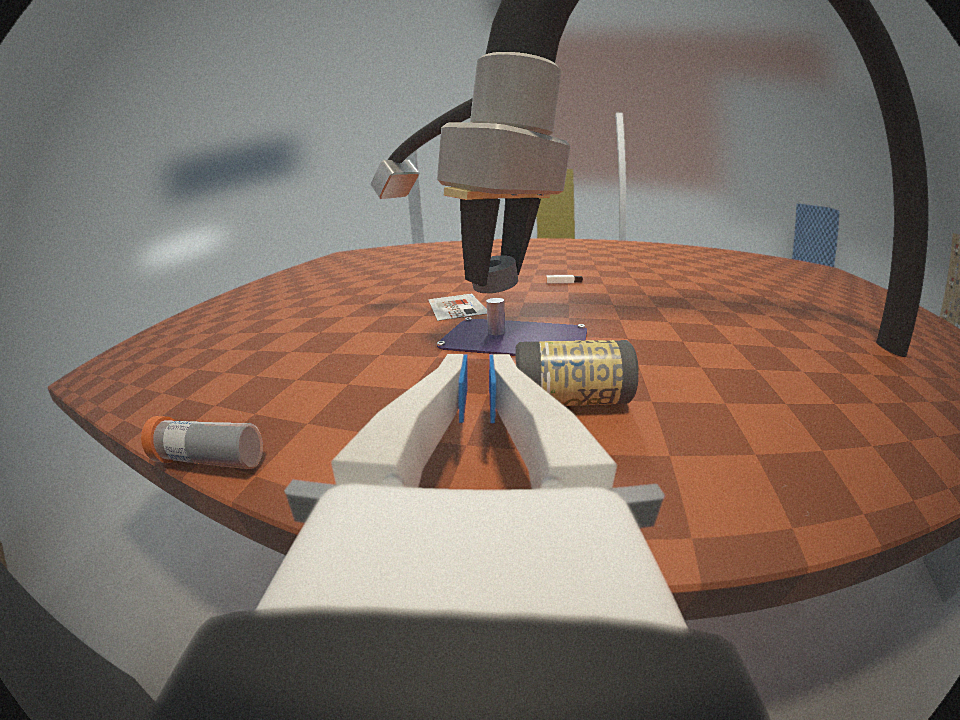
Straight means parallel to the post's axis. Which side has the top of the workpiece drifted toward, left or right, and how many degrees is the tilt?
Left, 7°
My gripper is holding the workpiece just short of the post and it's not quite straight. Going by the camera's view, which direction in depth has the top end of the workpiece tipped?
Toward the camera
